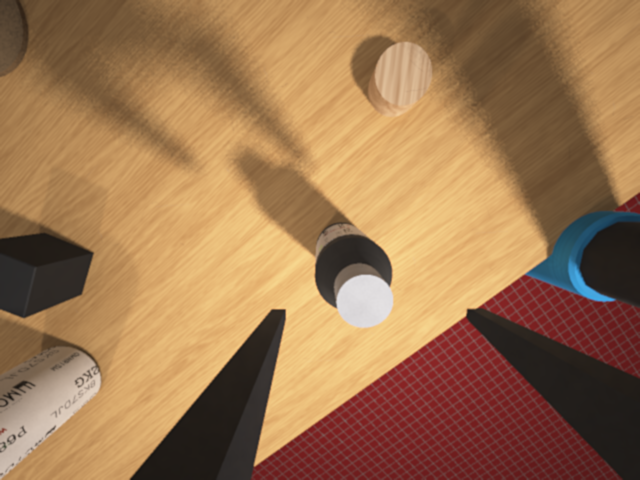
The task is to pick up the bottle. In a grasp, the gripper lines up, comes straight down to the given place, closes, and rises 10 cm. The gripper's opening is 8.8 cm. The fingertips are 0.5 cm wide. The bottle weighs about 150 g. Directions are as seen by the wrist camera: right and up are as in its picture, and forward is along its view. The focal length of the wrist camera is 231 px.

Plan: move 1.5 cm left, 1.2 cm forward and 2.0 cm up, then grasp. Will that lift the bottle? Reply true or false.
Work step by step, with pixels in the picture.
Open fingertips: (260, 269) and (424, 269)
Their height above the table: 11.5 cm
Way in: clear.
The fingers overlap it by 1.2 cm from their tips.
They only catch its edge, so the first finger pushes it aside.
Answer: false

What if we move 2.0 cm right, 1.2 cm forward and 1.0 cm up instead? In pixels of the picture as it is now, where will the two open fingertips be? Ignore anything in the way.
(326, 287) and (488, 286)

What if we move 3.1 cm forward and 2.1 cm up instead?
(293, 263) and (434, 263)

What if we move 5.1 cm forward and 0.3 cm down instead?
(296, 294) and (419, 293)
